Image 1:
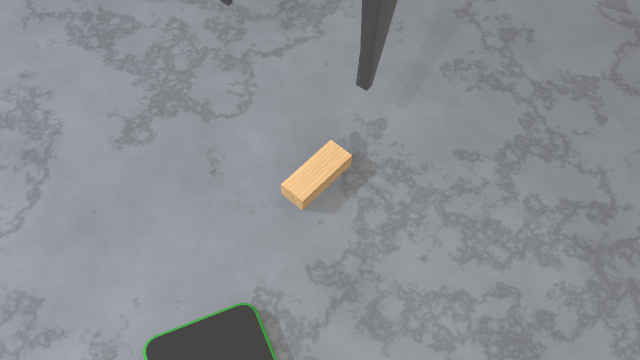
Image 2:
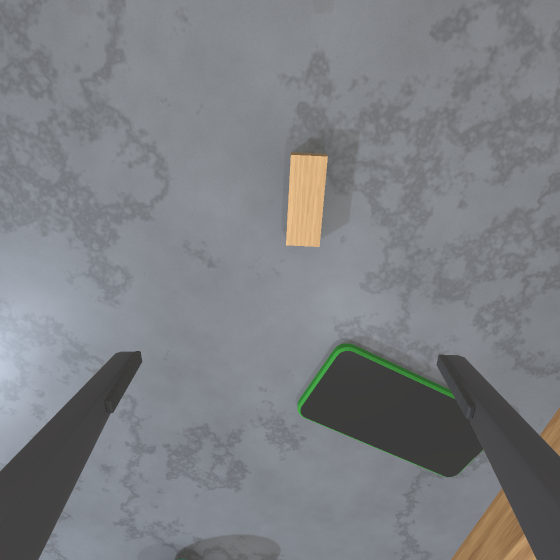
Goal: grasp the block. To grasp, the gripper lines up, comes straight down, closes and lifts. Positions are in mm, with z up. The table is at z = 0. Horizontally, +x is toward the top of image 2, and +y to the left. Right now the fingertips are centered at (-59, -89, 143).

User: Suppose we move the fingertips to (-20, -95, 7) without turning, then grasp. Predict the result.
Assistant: It's held firmly, and lifts cleanly.
